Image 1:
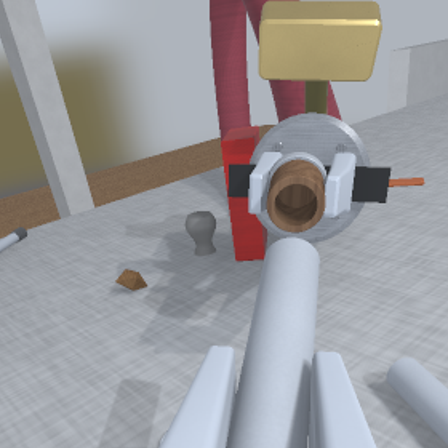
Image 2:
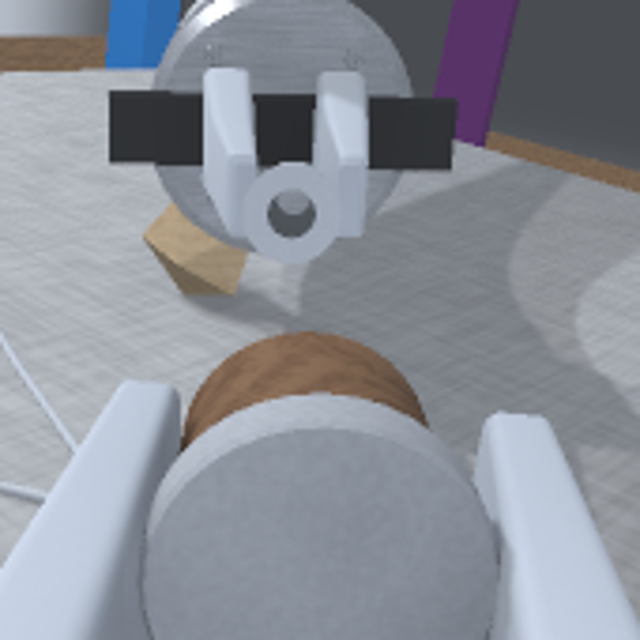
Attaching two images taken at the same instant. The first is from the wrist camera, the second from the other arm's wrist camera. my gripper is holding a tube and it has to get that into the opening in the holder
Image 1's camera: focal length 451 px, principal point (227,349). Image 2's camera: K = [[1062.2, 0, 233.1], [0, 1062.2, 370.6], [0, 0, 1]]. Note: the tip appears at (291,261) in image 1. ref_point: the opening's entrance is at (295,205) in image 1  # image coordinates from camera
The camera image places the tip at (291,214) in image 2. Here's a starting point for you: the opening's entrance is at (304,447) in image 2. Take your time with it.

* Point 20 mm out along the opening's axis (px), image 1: (294,226)
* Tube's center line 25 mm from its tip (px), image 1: (283,322)
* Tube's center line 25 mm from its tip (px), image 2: (292,206)
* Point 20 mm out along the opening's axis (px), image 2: (297,379)
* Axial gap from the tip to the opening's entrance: 6.66 cm
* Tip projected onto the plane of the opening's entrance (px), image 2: (313,346)
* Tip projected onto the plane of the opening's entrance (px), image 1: (296,179)
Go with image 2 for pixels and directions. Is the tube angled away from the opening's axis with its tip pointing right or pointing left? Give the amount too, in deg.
1 deg left
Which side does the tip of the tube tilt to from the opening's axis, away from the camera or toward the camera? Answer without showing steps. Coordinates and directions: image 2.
Toward
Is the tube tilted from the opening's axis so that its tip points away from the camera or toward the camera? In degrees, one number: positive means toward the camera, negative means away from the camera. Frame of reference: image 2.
8
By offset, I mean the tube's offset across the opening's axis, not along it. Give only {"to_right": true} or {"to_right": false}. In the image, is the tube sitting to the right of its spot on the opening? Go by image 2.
{"to_right": true}
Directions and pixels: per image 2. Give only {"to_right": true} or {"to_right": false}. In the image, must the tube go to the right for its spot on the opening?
{"to_right": false}
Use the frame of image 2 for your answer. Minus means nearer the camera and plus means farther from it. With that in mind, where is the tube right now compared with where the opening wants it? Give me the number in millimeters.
-10.1 mm
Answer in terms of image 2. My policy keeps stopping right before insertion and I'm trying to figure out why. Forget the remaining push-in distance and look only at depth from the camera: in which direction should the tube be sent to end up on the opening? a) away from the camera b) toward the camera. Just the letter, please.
a
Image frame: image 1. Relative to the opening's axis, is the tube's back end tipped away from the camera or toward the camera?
Away
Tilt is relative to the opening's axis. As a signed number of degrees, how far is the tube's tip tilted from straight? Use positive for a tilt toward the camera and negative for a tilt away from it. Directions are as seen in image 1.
+7°
